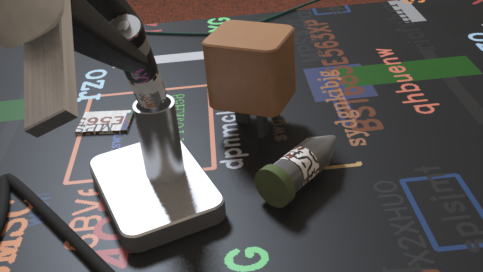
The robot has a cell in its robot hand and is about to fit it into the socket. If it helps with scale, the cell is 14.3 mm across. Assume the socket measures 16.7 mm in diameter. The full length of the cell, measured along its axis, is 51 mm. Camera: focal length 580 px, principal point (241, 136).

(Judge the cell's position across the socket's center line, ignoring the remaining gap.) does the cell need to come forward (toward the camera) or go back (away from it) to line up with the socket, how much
forward, 1.5 mm
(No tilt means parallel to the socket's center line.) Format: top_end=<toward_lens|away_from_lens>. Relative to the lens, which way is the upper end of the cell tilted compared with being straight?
top_end=toward_lens
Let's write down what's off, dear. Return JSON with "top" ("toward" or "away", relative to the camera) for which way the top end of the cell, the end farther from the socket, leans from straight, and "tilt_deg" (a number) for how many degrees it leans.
{"top": "toward", "tilt_deg": 27.4}
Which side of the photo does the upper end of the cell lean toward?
The left.
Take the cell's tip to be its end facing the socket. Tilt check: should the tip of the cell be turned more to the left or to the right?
left
